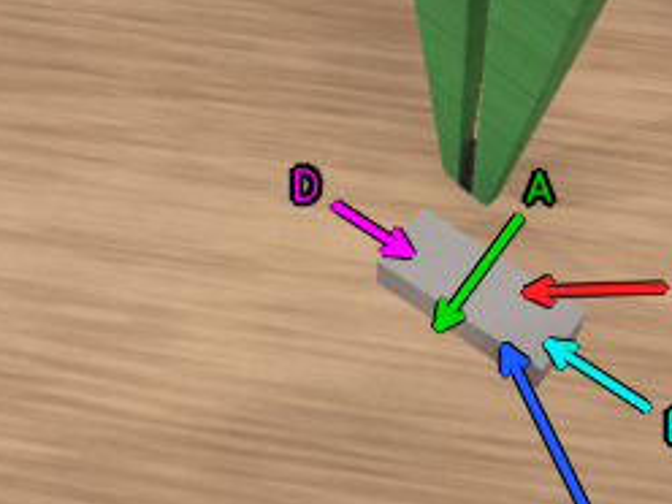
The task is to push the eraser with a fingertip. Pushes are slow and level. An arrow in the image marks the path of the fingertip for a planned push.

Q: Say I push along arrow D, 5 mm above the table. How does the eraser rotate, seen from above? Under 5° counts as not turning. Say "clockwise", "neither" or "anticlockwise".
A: neither
